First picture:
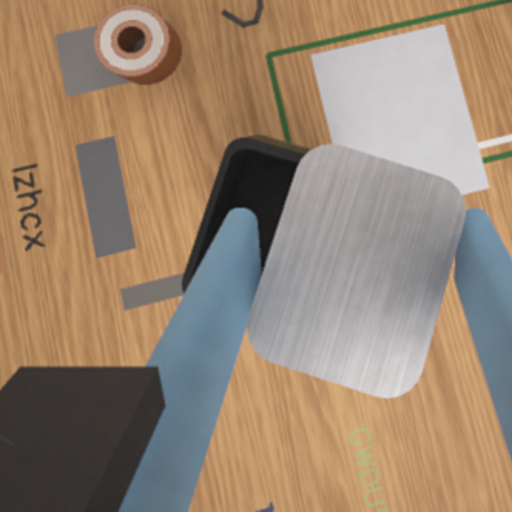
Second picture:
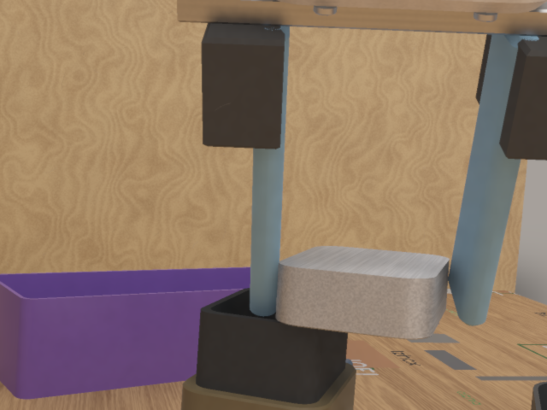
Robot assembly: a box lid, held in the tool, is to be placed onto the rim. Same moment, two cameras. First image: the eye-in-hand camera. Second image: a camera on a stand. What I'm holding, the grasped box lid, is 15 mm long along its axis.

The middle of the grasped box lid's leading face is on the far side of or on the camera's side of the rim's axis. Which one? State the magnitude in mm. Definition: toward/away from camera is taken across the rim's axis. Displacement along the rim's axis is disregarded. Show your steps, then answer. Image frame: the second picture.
Leading end at x=365, y=313, rim at x=279, y=305
Gap along the axis ≈ 0.7 mm
Pushed straight on, it lands at x=365, y=316
Its miss has a component of 3.6 px towards the camera
Scale that way ≈ 0.72 px/mm
Offset = 3.6 / 0.72 = 5.0 mm
So: 5.0 mm to the camera's side

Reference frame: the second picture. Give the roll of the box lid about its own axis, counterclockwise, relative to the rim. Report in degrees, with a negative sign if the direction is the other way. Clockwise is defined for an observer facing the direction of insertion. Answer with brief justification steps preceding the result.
Across its leading end, its midline runs from x=295, y=305 to x=439, y=322
Matched to the rim, that would run from x=295, y=305 to x=439, y=321
So it's rolled about 1° clockwise
So: -1

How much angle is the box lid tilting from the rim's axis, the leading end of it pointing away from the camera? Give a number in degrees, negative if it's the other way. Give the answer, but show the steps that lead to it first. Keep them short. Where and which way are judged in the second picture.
If it were straight, the box lid would be seen about 79° from end-on
It's seen about 78° from end-on
Its back end leans 79 - 78 = 1° towards the camera, so its leading end points away from the camera
So: +1

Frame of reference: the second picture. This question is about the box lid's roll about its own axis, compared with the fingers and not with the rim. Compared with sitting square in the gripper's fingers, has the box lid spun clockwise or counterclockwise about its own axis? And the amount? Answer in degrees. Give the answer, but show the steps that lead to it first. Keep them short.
Across its leading end, its midline runs from x=295, y=305 to x=439, y=322
Square in the fingers, that would run from x=292, y=309 to x=438, y=317
So it's rolled about 17° clockwise
So: 17° clockwise

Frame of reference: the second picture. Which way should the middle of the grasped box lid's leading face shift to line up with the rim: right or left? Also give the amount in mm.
23.9 mm left

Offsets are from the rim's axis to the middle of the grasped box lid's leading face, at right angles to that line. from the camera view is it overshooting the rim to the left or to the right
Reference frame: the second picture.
to the right
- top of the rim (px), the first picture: x=266, y=231
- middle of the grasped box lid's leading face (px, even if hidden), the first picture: x=357, y=258
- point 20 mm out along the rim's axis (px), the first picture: x=251, y=239
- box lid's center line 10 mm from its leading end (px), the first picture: x=358, y=264
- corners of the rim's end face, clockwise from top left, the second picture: x=194, y=311, x=248, y=286, x=353, y=299, x=320, y=328
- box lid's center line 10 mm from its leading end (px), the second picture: x=367, y=277
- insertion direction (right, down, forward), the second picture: [-0.07, 0.99, 0.07]
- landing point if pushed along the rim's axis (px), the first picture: x=357, y=257
